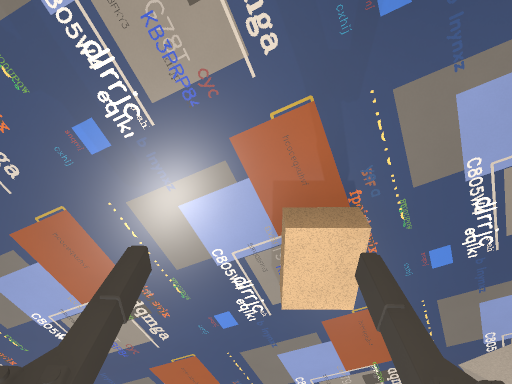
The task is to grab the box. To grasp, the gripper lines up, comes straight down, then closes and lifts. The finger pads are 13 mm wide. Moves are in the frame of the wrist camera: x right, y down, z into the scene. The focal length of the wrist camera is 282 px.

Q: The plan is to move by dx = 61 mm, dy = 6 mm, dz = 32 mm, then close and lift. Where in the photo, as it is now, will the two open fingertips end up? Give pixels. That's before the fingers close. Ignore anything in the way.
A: (271, 255) and (439, 260)

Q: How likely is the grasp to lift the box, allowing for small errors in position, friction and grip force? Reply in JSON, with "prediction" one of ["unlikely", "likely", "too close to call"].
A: {"prediction": "likely"}
